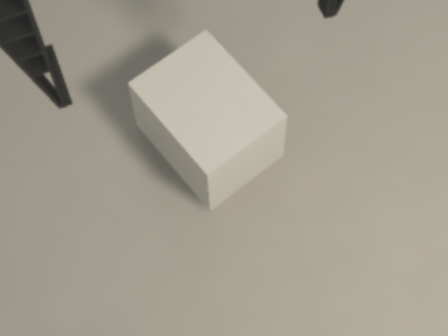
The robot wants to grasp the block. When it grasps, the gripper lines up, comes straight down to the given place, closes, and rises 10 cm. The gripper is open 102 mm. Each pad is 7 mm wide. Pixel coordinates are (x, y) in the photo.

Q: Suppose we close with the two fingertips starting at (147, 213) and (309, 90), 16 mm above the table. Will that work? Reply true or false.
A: true
